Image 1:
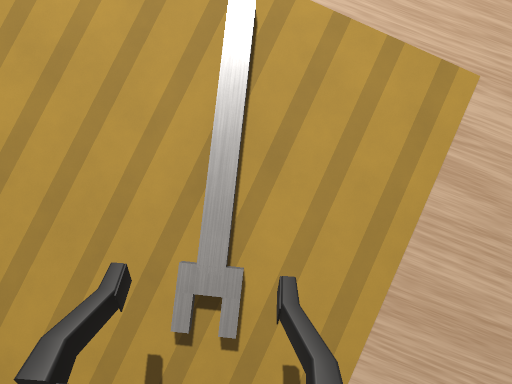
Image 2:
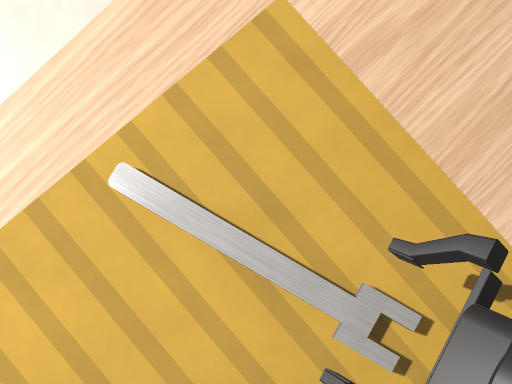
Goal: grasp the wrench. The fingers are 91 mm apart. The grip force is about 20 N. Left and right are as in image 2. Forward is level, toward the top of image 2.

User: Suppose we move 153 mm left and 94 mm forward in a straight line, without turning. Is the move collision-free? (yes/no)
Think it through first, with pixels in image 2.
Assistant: Path of the gripper's tip: (362, 311) to (145, 178)
Height above the table: 70 mm to 70 mm
Nothing is in the way.
Answer: yes
